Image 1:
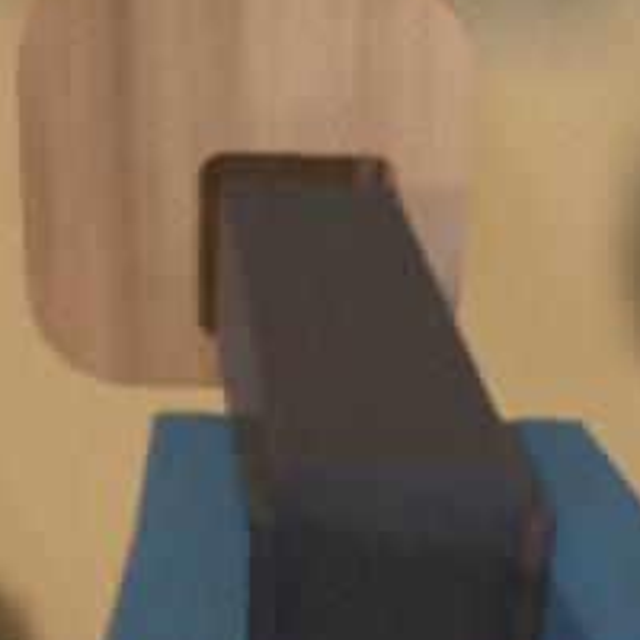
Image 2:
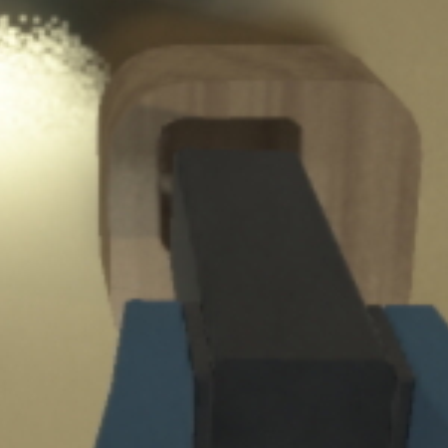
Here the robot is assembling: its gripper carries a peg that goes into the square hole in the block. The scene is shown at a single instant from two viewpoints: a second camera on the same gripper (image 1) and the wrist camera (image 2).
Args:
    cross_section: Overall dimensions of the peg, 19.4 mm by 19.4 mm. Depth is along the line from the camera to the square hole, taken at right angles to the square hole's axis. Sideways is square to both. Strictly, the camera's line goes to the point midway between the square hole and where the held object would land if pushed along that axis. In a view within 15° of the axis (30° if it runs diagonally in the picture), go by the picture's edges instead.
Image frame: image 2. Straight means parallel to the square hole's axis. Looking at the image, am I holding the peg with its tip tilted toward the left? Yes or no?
No
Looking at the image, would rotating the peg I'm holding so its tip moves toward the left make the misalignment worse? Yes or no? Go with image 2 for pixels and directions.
No
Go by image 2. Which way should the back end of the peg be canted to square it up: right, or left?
It should be canted right.
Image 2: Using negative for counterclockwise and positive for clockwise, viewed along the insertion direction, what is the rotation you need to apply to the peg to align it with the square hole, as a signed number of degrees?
-2°
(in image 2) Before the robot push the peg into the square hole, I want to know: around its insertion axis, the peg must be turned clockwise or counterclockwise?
Counterclockwise
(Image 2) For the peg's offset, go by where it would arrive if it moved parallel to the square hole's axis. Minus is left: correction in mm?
0.9 mm
